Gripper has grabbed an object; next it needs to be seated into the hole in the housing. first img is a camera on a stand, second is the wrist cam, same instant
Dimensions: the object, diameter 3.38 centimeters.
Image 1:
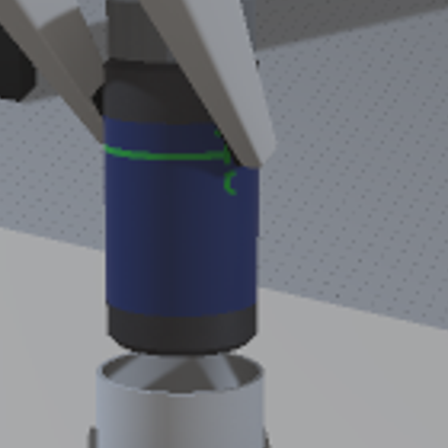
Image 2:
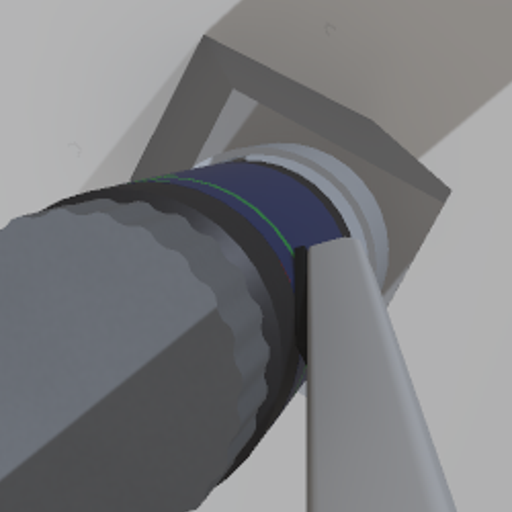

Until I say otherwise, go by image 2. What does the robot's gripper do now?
It's lined up and straight, so slide it straight in.

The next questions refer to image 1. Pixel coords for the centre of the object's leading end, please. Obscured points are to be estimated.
[182, 339]

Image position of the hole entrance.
[180, 370]

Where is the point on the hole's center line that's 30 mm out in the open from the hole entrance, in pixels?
[180, 240]

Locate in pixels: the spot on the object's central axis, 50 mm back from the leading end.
[181, 117]

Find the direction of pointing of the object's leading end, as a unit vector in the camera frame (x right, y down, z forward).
[0.02, 0.97, 0.25]

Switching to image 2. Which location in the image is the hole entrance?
[258, 265]

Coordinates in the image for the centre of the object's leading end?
[250, 268]

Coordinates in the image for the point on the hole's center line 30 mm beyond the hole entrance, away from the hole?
[213, 294]

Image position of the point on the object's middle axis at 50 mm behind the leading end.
[155, 330]

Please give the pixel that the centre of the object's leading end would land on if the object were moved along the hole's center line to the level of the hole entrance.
[259, 262]

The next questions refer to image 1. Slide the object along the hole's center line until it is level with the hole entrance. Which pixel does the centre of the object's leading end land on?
[182, 370]
